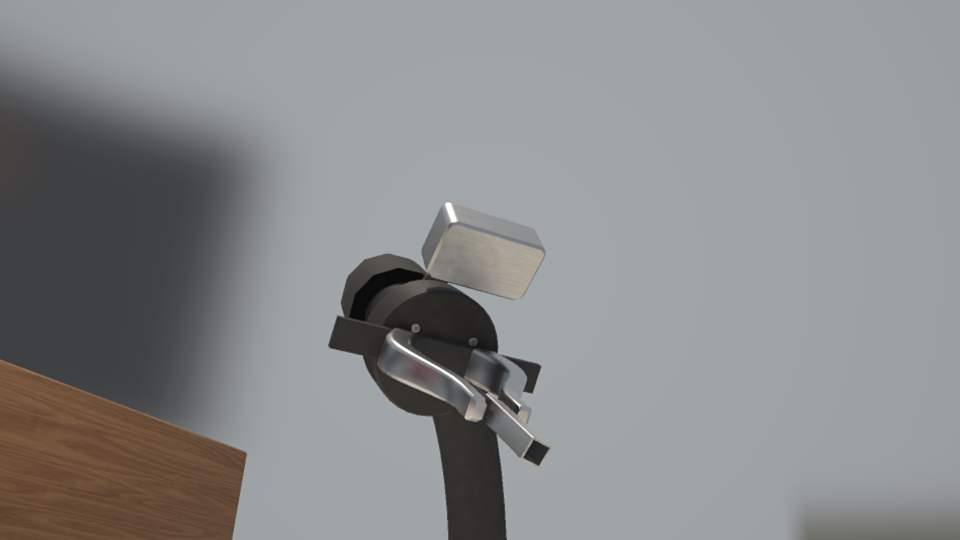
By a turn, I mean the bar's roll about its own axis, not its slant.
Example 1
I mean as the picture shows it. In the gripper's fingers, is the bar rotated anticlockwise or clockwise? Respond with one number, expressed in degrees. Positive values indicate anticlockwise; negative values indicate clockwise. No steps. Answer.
-14

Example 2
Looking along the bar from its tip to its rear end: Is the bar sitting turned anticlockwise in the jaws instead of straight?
no

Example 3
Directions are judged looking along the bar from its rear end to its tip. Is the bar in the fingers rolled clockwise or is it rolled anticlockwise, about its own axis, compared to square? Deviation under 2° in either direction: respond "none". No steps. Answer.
anticlockwise
